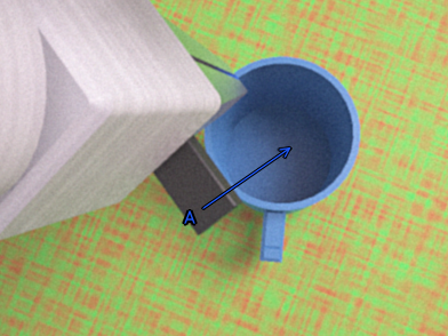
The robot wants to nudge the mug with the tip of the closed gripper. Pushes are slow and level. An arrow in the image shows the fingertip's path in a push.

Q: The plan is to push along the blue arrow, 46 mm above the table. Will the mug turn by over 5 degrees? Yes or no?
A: No
